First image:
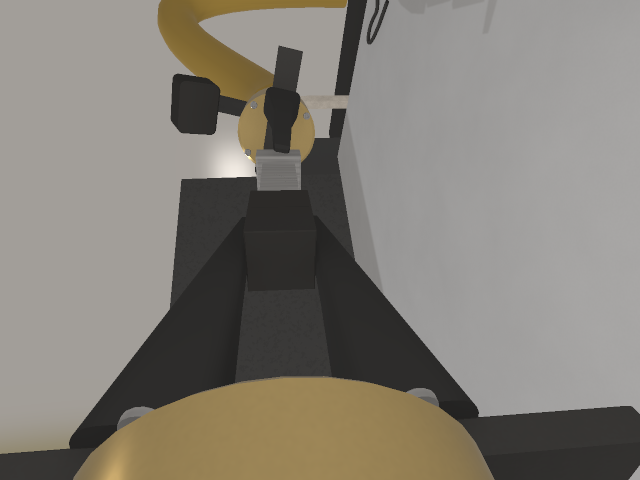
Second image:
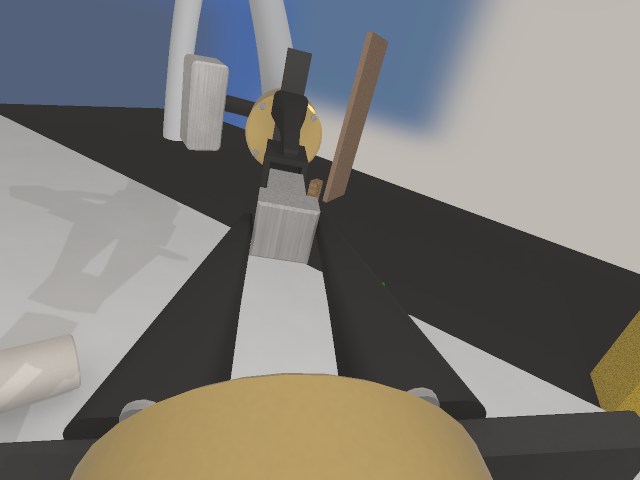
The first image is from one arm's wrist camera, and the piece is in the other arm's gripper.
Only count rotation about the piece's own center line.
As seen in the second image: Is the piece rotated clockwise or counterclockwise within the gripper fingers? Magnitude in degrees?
Clockwise, 10.8°
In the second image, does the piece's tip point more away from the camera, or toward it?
Away
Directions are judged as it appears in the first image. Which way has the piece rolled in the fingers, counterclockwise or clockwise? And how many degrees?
Counterclockwise, 10.8°
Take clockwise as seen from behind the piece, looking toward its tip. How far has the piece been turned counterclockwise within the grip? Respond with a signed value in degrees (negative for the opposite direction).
-10.8
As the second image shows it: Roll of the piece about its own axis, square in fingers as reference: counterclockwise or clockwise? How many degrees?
Clockwise, 10.8°
